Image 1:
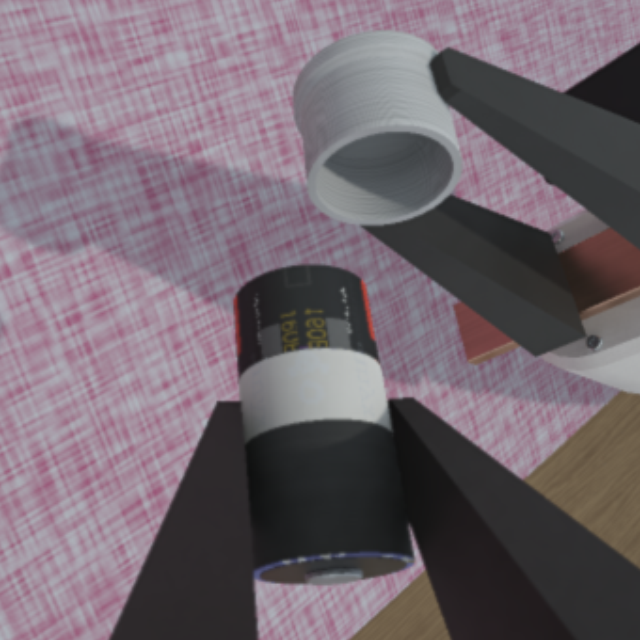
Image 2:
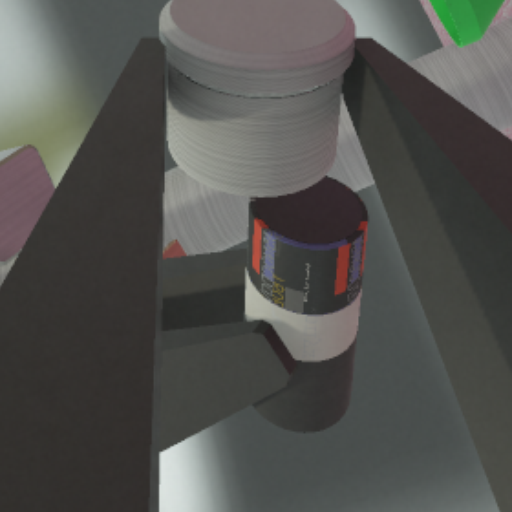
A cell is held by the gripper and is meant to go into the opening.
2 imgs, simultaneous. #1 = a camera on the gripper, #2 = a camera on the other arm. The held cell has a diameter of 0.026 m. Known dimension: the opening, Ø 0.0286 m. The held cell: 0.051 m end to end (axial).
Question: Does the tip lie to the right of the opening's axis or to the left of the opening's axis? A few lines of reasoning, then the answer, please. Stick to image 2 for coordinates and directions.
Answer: Tip at (307, 205), opening at (251, 139)
Gap along the axis ≈ 26.5 mm
Pushed straight in, it lands at (315, 102)
Its miss has a component of 62.2 px to the right
Scale that way ≈ 5.04 px/mm
Offset = 62.2 / 5.04 = 12.3 mm
=> Right
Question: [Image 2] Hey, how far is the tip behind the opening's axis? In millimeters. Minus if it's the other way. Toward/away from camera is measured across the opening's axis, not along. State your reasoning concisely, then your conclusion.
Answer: Image 2: tip at (307, 205), opening at (251, 139)
Image 1: tip at (299, 298), opening at (383, 179)
Let g be the gap along the axis, d the offset away from image 2's camera, and s the offset to the right in image 2
s ≈ 12.3 mm
In image 2 it looks 13.1 mm out along the axis: 0.81 g - 0.58 d + 0.03 s = 13.1
In image 1 it looks -19.5 mm across the axis (right is positive): -0.72 d - 0.69 s = -19.5
Solving: g = 26.7 mm, d = 15.3 mm
=> 15.3
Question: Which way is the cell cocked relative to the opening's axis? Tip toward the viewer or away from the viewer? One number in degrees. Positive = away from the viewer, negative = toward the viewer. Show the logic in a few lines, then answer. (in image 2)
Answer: Tip at (307, 205)
50 mm back along its center line: (295, 381)
If it were straight, that would be at (295, 373)
The difference has a component of 8.6 px toward the viewer
At about 3.77 px/mm, that's 8.6 / 3.77 = 2.3 mm
Its back end leans asin(2.3 / 50) = 3° that way, so its tip points away from the viewer
=> 3
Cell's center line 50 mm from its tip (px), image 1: (333, 572)
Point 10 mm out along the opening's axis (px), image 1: (390, 217)
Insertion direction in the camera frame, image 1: [-0.02, -0.84, 0.54]
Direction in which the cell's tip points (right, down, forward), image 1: [-0.06, -0.85, 0.52]
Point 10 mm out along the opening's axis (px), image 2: (249, 182)
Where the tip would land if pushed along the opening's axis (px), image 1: (291, 192)
